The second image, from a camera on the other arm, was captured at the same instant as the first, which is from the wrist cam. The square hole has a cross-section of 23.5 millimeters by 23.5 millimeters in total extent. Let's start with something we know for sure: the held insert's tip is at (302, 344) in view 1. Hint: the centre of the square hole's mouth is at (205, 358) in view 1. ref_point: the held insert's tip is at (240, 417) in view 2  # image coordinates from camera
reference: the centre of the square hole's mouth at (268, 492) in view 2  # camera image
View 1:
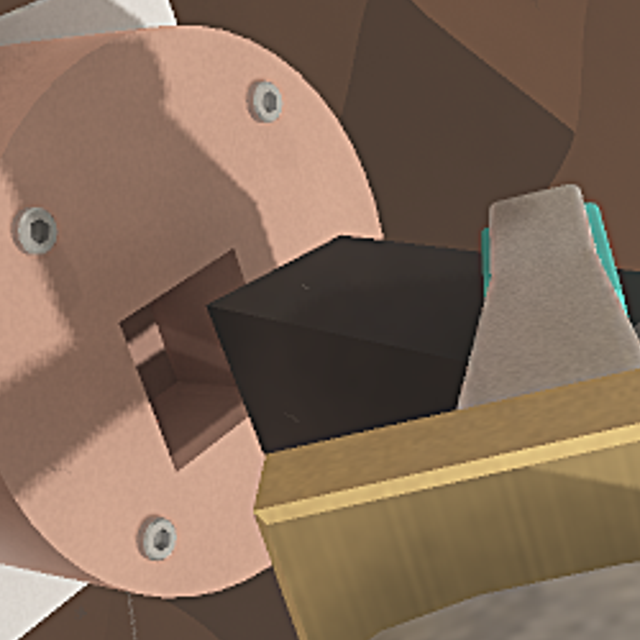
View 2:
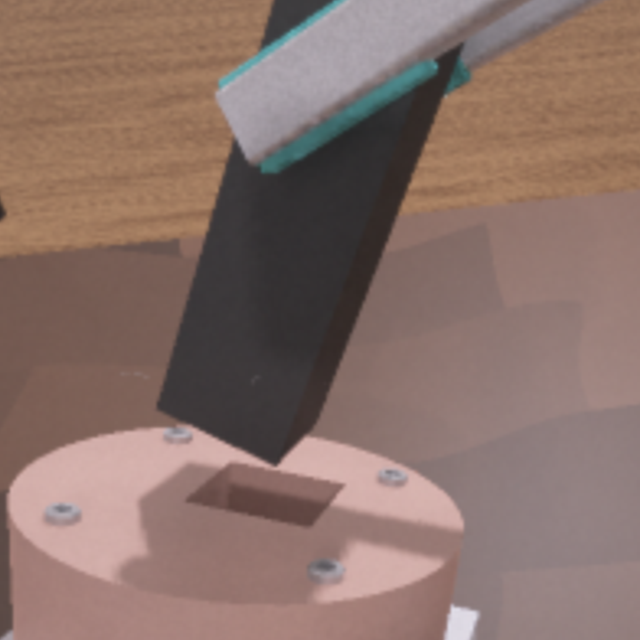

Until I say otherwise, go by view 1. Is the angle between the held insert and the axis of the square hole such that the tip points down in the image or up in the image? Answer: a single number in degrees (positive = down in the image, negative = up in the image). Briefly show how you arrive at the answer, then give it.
Tip at (302, 344)
30 mm back along its center line: (430, 374)
If it were straight, that would be at (476, 354)
The difference has a component of 22.5 px down in the image
At about 7.99 px/mm, that's 22.5 / 7.99 = 2.8 mm
Its tail end leans asin(2.8 / 30) = 5° that way, so its tip points up in the image
So: -5

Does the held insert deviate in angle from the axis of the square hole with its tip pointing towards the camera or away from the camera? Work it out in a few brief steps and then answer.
If it were straight, the held insert would be seen about 47° from end-on
It's seen about 33° from end-on
Its tail end leans 47 - 33 = 14° towards the camera, so its tip points away from the camera
So: away

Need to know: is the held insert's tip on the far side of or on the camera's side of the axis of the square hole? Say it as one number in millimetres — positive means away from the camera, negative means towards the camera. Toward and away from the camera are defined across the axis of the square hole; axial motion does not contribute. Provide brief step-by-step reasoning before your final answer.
View 1: tip at (302, 344), square hole at (205, 358)
View 2: tip at (240, 417), square hole at (268, 492)
Let g be the gap along the axis, d the offset away from view 1's camera, and s the offset downward in view 1
s ≈ -3.0 mm
In view 1 it looks 13.1 mm out along the axis: 0.69 g + 0.72 d + 0.01 s = 13.1
In view 2 it looks 12.9 mm out along the axis: 0.93 g + 0.28 d + 0.25 s = 12.9
Solving: g = 12.9 mm, d = 5.9 mm
So: 5.9

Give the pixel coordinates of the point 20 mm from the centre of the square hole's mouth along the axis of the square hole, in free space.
(310, 366)

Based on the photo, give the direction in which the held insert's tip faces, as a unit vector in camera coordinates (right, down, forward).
[-0.60, -0.14, 0.79]

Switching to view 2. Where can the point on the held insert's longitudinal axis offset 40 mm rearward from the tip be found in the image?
(314, 198)

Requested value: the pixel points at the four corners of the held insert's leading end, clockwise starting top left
(155, 409), (208, 372), (316, 424), (275, 467)

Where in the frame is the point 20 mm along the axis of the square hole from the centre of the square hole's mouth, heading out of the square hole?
(276, 385)

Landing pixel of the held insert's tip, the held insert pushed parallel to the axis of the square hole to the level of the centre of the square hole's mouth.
(235, 484)

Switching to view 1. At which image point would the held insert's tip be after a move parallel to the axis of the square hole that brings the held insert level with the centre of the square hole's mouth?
(236, 339)

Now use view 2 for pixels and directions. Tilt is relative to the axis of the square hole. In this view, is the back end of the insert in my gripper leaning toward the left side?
No

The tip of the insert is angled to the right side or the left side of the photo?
It is angled to the left side.

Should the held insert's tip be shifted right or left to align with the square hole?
right

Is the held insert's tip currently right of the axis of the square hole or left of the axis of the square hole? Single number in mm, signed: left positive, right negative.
6.0

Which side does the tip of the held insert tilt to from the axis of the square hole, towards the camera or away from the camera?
away

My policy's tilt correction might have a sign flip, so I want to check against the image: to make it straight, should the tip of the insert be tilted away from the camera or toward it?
The tip should be tilted toward the camera.
